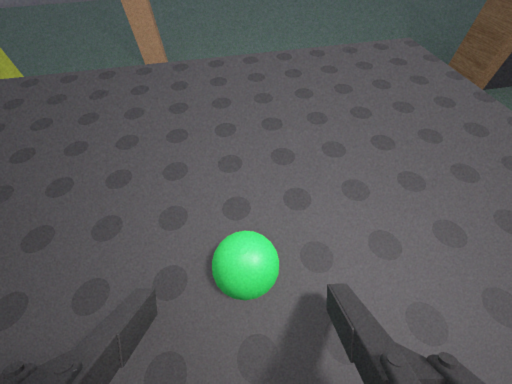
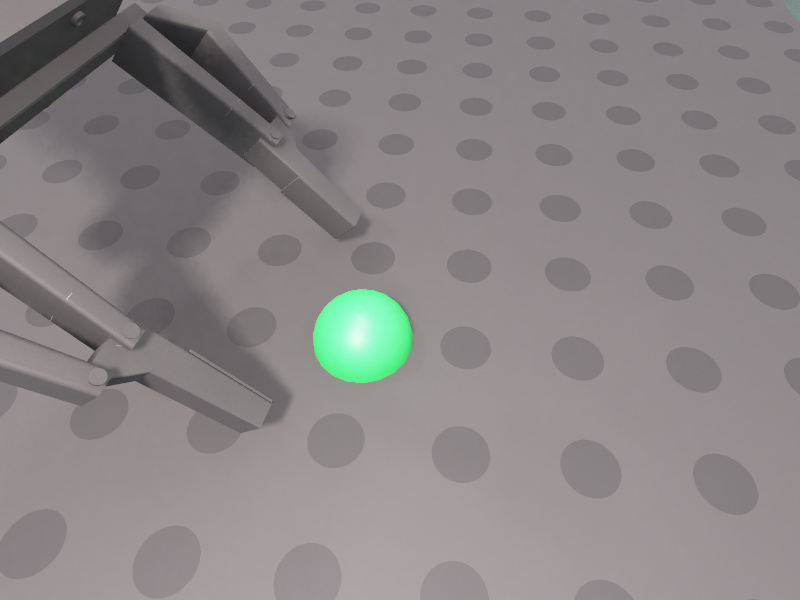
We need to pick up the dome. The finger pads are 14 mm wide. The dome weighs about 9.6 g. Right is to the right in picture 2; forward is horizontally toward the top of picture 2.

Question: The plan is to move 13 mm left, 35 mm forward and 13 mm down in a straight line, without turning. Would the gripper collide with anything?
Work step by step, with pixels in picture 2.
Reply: Path of the gripper's tip: [309, 307] to [293, 263]
Height above the table: 11 mm to -1 mm
After 20 mm, a finger hits the table at [236, 392].
Answer: Yes.
